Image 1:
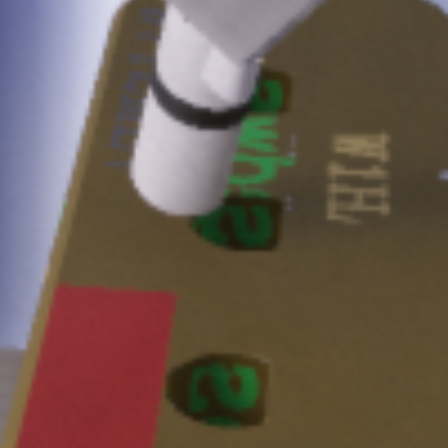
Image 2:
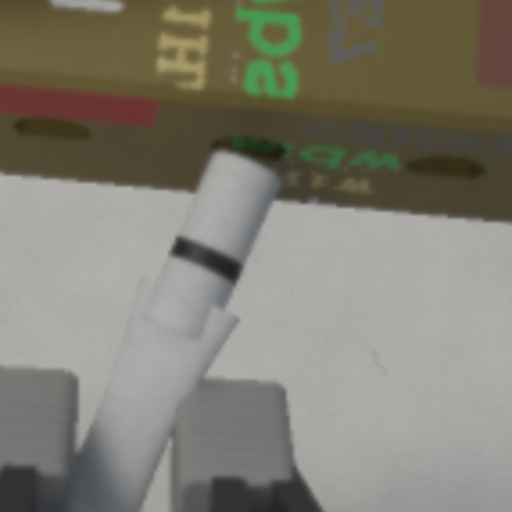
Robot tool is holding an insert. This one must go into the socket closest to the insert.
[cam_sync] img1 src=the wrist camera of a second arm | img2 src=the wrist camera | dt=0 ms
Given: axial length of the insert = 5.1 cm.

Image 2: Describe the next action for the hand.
Swing the insert's back end 19 degrees right and 8 degrees toward the camera, pivoting on its tip. Twist it 19 degrees clockwise, as seen from its back end. Move the insert 3.9 mm away from the camera. Then slide it straight in.
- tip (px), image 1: [182, 177]
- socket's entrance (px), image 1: [246, 221]
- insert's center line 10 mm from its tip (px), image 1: [212, 59]
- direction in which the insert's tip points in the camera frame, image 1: [-0.22, 0.65, 0.73]
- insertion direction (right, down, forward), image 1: [-0.07, 0.87, 0.48]
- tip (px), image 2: [248, 166]
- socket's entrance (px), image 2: [248, 150]
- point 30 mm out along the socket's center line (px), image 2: [221, 511]
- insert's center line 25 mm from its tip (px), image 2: [121, 451]
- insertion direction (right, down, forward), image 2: [0.09, -0.95, 0.28]
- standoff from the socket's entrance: 2.7 mm
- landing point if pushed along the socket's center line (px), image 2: [250, 134]
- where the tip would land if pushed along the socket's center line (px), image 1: [180, 218]

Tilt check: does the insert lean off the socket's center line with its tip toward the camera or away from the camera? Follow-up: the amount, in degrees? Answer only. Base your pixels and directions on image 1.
away, 19 degrees
